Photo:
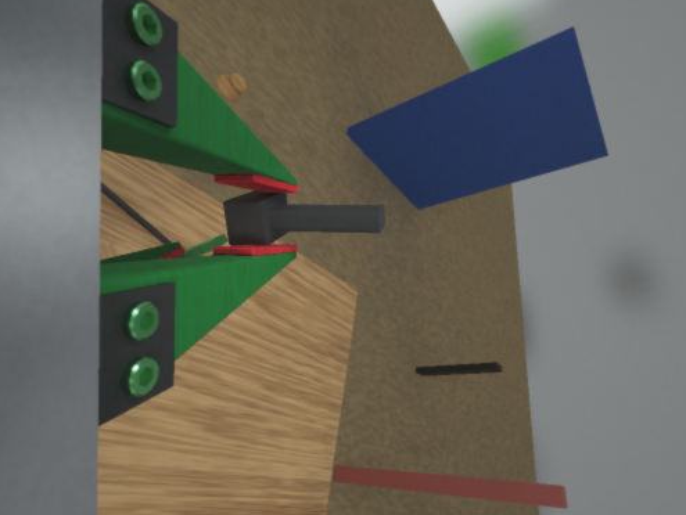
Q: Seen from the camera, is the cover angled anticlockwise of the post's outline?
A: No
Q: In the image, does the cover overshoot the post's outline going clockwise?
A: Yes.
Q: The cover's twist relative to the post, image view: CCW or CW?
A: CW
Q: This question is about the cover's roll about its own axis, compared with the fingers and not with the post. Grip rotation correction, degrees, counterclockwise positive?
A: -16°
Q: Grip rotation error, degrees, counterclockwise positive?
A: +16°
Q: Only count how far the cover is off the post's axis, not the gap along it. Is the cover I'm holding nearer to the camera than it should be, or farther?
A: It's farther than it should be.
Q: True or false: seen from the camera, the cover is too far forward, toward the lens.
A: False
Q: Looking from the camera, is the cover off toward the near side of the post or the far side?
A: Far side
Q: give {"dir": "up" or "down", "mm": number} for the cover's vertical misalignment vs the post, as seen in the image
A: {"dir": "up", "mm": 4.4}
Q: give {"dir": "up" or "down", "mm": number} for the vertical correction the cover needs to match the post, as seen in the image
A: {"dir": "down", "mm": 4.4}
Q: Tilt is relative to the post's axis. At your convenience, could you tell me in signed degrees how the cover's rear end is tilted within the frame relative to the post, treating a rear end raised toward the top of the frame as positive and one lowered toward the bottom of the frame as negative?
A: -21°
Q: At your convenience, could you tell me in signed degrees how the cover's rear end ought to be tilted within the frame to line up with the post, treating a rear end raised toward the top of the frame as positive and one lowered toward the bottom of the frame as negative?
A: +21°
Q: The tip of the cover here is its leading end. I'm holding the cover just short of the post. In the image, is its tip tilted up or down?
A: Up
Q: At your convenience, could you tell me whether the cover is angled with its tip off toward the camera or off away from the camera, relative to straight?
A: Toward
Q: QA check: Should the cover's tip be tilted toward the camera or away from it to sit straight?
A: The tip should be tilted 3° away from the camera.
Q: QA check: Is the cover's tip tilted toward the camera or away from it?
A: The tip is tilted 3° toward the camera.
